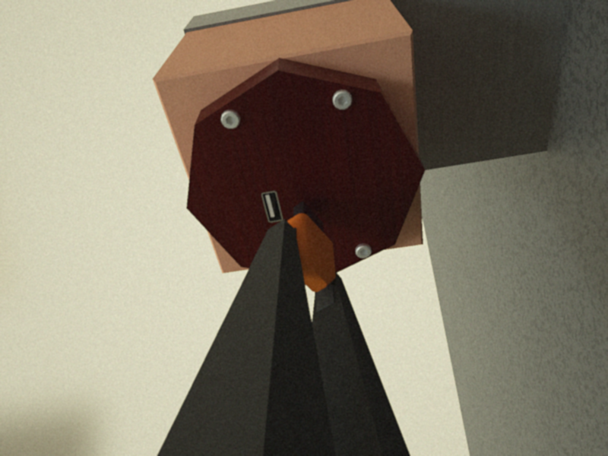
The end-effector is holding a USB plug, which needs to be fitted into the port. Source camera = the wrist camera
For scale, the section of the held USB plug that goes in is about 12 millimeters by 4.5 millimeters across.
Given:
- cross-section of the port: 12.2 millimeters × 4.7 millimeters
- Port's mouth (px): (272, 207)
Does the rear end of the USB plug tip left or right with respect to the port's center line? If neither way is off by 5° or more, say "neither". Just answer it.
neither
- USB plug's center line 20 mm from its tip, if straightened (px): (309, 248)
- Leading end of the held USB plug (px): (308, 214)
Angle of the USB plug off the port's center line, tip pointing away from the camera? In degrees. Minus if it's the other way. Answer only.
0
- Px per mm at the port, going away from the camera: 2.3
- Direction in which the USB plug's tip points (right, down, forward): [-0.01, -0.58, 0.82]
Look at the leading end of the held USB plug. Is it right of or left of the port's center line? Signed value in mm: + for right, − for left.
13.3
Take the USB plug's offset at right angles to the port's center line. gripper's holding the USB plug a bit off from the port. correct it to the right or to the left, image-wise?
to the left
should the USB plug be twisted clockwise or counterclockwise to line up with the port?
clockwise
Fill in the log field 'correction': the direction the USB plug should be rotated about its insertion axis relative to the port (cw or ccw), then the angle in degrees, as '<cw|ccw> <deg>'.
cw 27
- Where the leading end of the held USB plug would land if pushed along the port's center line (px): (308, 208)
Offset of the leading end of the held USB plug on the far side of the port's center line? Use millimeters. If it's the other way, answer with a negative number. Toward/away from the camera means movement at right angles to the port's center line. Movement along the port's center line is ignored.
0.2
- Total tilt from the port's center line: 0°
